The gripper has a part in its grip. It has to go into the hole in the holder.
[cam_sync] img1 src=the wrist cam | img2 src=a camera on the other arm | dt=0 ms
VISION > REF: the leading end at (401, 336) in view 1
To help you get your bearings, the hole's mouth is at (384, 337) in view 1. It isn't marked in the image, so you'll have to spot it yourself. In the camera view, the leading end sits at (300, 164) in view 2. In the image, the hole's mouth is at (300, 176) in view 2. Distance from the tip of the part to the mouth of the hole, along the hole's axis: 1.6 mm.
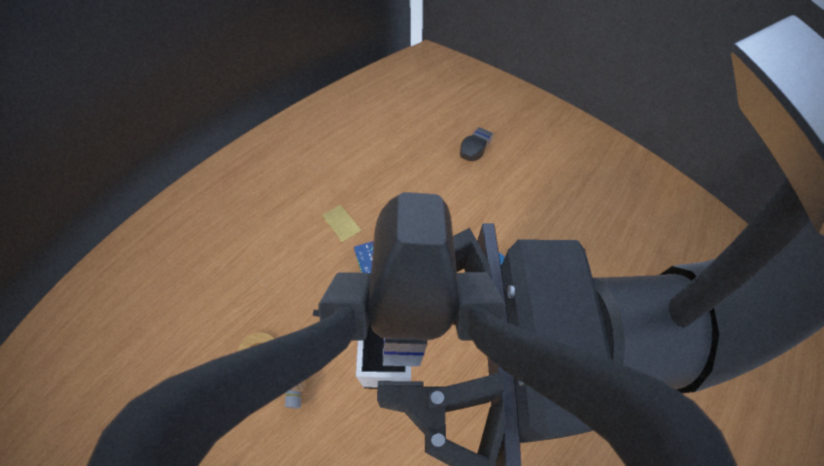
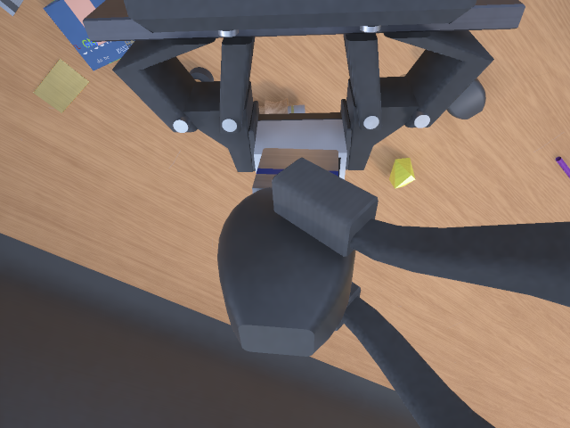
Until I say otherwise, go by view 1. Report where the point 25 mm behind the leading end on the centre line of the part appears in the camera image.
(407, 302)
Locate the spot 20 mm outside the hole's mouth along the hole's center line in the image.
(380, 316)
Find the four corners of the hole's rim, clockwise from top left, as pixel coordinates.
(365, 304), (406, 304), (405, 372), (361, 371)
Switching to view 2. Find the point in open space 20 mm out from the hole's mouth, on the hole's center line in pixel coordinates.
(300, 220)
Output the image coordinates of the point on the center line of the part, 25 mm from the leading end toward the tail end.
(293, 217)
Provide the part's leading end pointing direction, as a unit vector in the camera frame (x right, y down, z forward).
[0.11, -0.66, 0.75]
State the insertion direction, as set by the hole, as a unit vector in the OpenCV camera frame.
[0.02, -0.72, 0.69]
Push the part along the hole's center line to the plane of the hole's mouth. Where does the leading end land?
(300, 161)
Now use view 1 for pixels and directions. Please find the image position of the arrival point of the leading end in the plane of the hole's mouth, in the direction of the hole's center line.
(401, 337)
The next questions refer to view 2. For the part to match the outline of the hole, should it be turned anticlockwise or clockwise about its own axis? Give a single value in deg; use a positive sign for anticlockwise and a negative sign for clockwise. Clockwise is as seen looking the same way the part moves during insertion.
0
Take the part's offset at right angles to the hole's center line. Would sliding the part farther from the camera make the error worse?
No
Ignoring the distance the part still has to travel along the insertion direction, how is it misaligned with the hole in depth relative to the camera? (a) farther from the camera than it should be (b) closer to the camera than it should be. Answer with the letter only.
b
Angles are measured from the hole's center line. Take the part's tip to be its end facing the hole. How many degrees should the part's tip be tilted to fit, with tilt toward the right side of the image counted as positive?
-5°
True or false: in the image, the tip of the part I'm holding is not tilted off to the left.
True
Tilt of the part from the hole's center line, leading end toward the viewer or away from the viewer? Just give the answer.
away
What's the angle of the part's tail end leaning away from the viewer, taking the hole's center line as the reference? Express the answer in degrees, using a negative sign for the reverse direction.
-5
